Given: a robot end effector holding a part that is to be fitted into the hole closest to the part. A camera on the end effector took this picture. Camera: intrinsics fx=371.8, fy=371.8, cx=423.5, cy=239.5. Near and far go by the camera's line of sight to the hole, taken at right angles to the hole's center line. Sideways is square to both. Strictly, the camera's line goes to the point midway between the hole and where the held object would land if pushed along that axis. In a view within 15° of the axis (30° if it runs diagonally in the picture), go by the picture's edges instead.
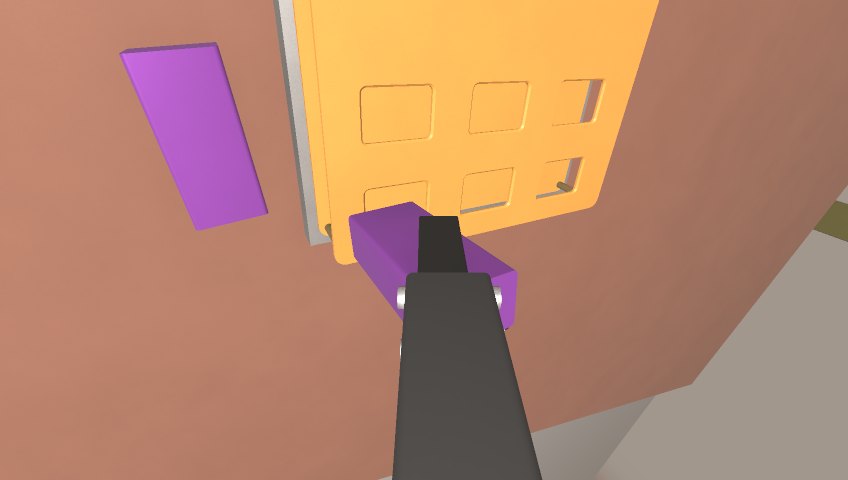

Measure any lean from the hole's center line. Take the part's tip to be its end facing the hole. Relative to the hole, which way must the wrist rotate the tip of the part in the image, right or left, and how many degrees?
Right, 3.9 degrees
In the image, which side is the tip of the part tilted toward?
Left
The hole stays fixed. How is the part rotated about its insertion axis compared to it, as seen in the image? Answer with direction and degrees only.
counterclockwise 2.9 degrees
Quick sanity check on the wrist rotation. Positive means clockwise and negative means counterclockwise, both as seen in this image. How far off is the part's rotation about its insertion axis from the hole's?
-2.9°
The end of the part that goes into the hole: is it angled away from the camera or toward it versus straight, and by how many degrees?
Away from the camera, 5.0°
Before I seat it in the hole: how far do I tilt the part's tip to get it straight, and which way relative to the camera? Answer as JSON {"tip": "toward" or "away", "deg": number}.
{"tip": "toward", "deg": 5.0}
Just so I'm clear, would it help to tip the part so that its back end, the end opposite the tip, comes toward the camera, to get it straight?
No
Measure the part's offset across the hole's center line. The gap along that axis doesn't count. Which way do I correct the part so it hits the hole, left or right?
right
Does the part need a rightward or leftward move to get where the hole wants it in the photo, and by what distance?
Rightward, 12 mm
